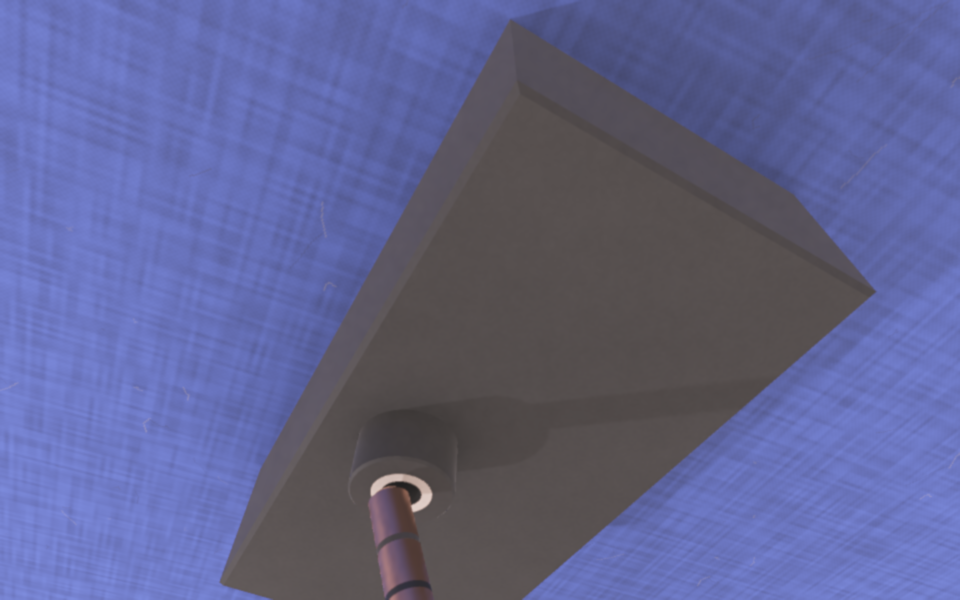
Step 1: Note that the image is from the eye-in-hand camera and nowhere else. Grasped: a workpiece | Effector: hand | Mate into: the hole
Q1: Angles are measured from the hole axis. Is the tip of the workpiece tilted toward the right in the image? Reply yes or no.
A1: no

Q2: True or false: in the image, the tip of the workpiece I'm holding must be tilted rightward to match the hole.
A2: True

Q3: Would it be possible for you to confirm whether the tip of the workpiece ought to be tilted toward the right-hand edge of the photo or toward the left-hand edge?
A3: It ought to be tilted toward the right-hand edge.

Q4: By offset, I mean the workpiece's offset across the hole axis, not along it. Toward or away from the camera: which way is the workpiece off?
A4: Toward the camera

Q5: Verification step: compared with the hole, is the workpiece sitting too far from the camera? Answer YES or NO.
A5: NO

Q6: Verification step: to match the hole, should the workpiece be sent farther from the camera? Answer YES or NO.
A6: YES

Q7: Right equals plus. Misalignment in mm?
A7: -2.1 mm

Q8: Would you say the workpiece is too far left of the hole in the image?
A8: Yes
